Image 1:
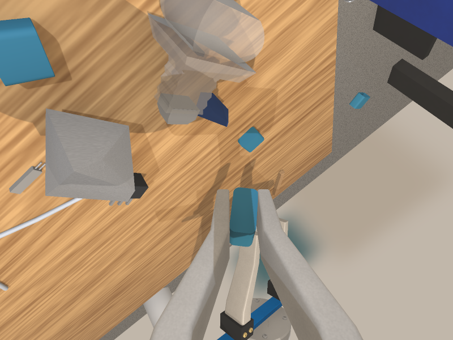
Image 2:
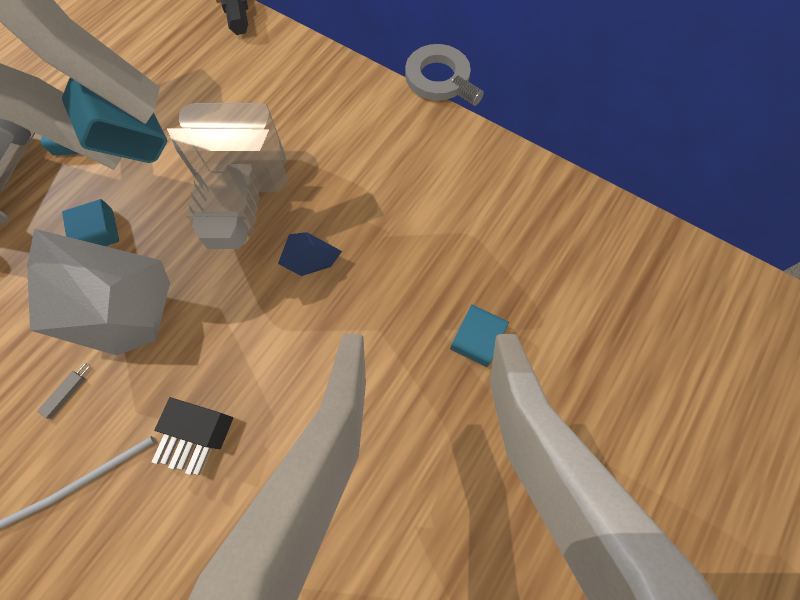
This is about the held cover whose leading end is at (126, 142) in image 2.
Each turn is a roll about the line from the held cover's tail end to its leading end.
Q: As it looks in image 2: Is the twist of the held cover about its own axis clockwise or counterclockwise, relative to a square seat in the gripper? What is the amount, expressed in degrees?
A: 7 degrees counterclockwise

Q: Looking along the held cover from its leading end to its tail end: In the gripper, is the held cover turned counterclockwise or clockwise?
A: counterclockwise

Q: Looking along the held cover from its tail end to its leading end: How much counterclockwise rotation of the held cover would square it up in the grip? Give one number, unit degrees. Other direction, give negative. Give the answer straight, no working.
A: +7
